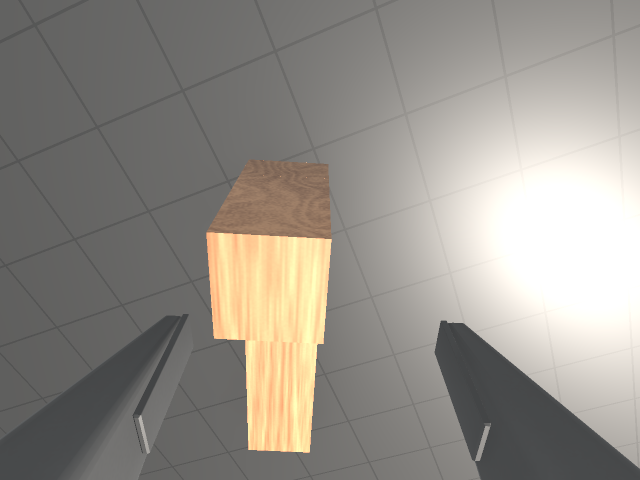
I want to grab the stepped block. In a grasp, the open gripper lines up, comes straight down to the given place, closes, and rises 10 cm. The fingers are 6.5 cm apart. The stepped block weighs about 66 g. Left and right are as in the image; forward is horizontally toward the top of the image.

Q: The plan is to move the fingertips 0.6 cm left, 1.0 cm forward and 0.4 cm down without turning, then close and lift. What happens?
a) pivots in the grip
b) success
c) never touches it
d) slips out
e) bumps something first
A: b
